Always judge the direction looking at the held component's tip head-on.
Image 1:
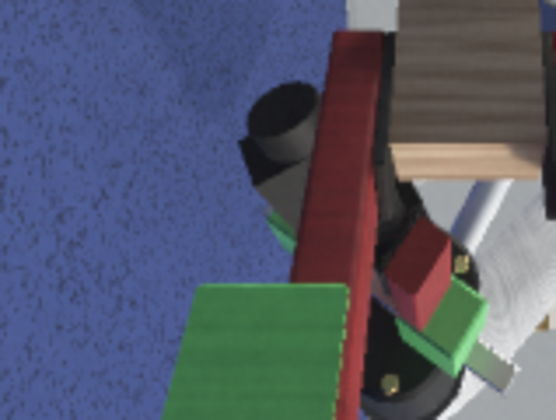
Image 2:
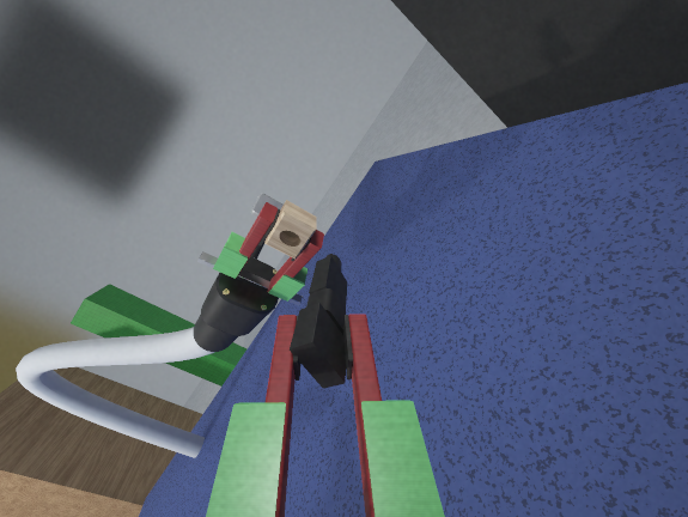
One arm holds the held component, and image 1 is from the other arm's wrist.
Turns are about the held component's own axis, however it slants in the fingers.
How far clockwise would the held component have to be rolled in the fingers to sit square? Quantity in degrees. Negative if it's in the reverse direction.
-29
